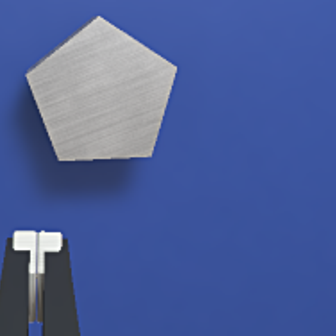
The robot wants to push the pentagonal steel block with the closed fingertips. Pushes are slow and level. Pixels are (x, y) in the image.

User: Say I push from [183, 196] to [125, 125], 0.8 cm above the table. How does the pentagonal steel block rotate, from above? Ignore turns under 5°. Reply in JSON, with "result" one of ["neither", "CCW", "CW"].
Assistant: {"result": "neither"}
